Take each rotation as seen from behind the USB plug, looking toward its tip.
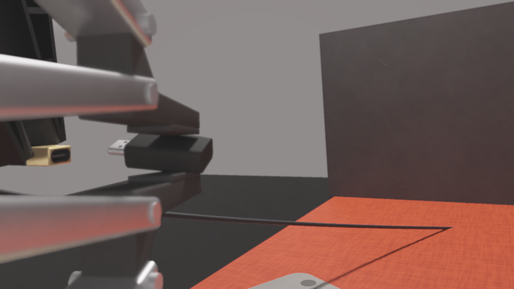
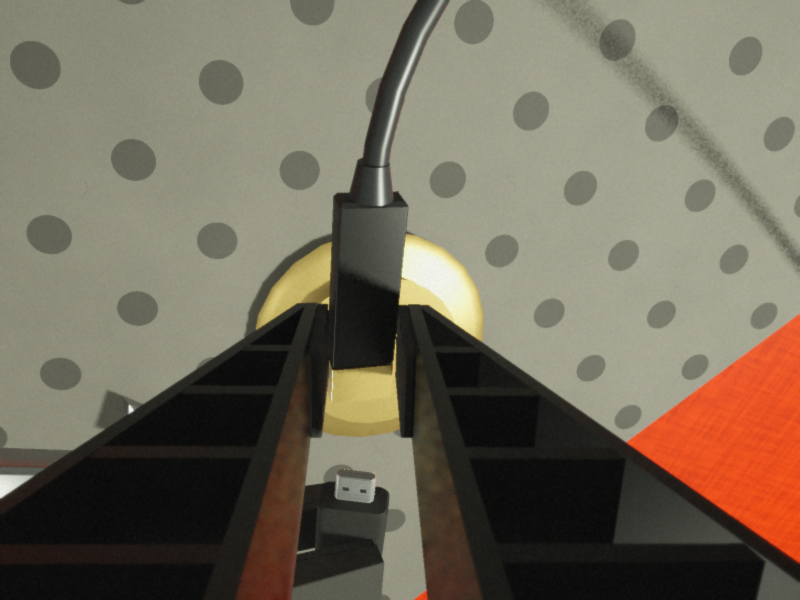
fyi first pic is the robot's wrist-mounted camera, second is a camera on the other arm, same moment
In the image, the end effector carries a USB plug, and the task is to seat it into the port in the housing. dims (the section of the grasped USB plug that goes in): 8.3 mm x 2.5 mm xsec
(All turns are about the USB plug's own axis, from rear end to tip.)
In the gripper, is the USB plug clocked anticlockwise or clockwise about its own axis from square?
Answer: Anticlockwise
